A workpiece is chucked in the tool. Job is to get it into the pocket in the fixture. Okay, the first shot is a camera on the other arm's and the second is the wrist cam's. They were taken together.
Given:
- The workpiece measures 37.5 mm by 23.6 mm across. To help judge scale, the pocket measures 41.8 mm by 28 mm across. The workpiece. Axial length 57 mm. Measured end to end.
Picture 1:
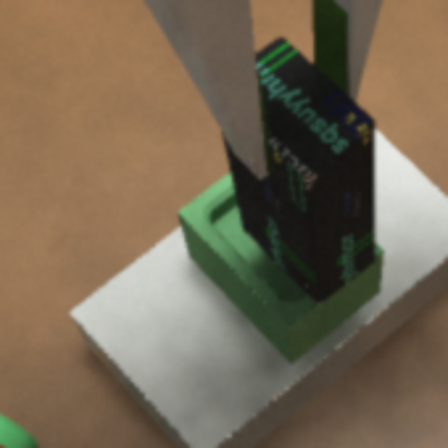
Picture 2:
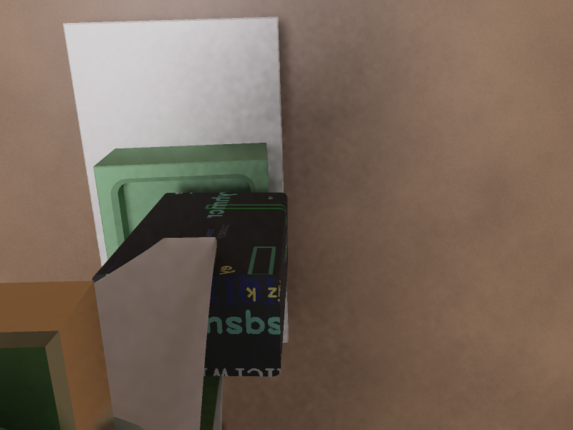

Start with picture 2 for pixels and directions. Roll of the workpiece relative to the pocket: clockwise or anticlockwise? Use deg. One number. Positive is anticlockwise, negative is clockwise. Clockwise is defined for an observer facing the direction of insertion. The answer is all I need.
-1
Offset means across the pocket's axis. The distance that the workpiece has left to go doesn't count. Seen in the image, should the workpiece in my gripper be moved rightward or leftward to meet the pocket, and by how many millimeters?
Leftward, 12 mm
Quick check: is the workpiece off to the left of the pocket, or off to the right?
It's off to the right.
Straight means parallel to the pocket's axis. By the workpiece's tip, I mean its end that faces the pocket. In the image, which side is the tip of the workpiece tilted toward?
Right
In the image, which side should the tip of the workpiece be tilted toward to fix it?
Left
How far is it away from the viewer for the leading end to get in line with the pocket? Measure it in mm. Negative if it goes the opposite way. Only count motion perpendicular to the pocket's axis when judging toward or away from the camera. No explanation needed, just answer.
5
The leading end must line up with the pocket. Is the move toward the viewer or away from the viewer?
Away
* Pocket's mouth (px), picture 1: (280, 230)
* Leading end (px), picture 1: (308, 243)
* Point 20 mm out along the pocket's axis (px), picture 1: (276, 192)
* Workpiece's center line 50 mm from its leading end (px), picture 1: (294, 124)
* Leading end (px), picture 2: (226, 229)
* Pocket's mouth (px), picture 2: (186, 223)
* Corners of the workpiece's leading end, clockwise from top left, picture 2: (162, 192), (287, 192), (288, 264), (169, 264)
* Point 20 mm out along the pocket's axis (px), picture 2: (177, 248)
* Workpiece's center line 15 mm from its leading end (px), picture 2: (219, 248)
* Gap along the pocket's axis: 8 mm
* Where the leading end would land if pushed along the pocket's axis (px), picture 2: (228, 220)
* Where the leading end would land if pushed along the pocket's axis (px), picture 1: (309, 257)
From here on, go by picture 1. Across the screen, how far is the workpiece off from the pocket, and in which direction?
9 mm to the right
